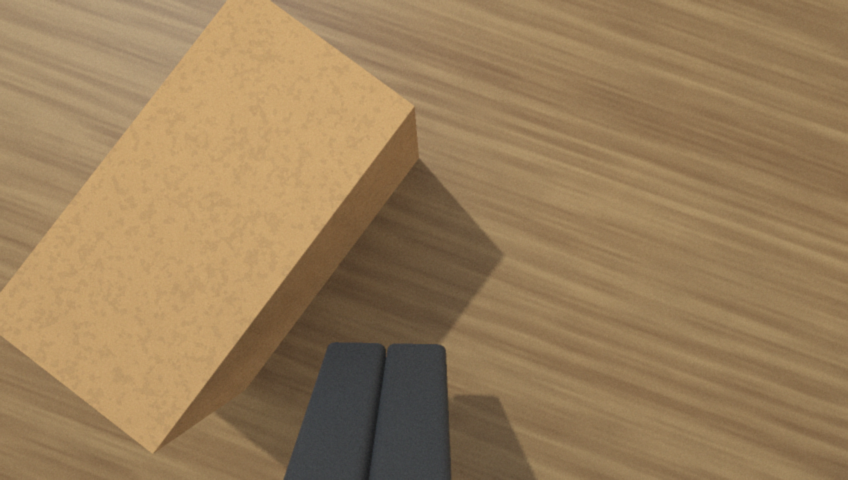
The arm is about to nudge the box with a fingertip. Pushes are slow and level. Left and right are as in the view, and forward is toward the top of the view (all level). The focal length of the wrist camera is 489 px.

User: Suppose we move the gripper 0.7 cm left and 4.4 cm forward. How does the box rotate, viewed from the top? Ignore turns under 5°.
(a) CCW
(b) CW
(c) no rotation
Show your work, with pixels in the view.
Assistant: The push goes from (387, 375) to (354, 150).
In the view, it goes mostly up.
The center of mass is at (244, 222). Projected to the push's height, it's at (239, 220).
The push's line passes right of the center of mass.
Pushing up, right of the center of mass, turns it counterclockwise.
Answer: a

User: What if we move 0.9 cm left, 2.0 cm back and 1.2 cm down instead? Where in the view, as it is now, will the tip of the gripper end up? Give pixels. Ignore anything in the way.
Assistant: (350, 458)

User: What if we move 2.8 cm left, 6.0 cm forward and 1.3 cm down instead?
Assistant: (270, 92)

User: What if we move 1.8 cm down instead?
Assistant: (393, 357)

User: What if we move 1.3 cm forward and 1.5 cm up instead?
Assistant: (380, 312)

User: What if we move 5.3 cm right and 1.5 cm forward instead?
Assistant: (663, 296)
